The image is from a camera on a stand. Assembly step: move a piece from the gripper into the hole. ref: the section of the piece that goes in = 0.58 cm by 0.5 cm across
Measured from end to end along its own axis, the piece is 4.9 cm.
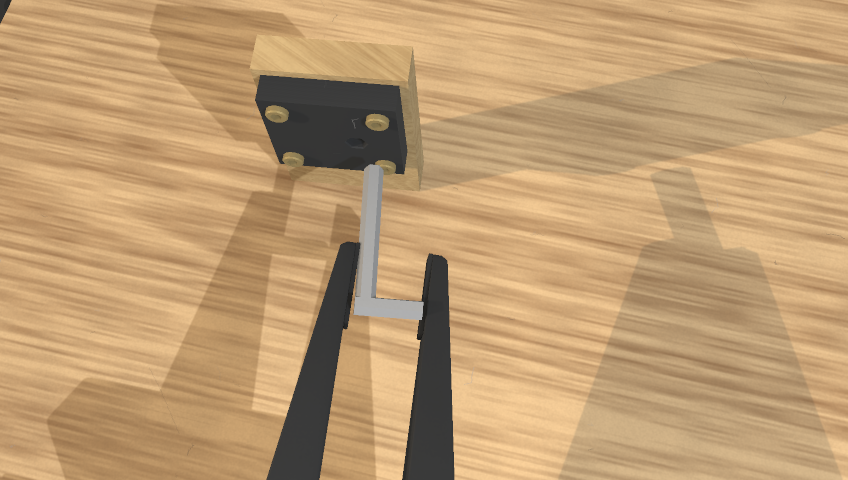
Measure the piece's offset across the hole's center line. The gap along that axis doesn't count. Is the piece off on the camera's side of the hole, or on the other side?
the other side

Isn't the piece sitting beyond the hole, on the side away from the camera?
Yes

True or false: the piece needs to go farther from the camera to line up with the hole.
False

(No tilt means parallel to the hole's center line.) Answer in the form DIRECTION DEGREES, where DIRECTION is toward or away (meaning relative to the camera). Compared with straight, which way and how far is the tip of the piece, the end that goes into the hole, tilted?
away 8

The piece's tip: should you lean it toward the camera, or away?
toward

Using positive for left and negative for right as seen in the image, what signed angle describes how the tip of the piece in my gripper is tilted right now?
4°

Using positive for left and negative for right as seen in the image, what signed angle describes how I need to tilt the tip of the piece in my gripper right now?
-4°

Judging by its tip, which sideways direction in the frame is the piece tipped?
Left

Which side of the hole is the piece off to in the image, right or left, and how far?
Right, 6.4 mm

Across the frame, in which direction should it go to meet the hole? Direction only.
left

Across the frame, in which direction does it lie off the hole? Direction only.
right
